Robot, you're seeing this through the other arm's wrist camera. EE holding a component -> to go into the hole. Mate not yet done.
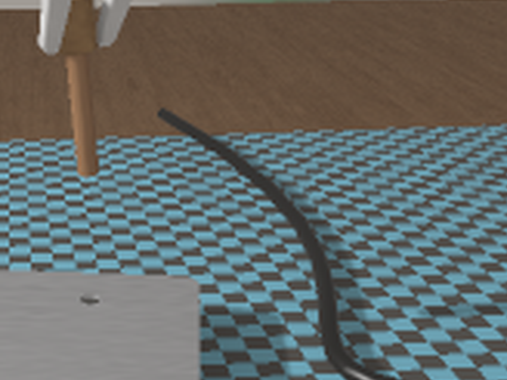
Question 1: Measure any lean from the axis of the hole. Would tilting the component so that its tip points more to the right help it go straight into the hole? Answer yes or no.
no
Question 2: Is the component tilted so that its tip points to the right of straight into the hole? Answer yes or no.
yes
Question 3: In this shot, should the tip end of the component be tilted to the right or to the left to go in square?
It should be tilted to the left.
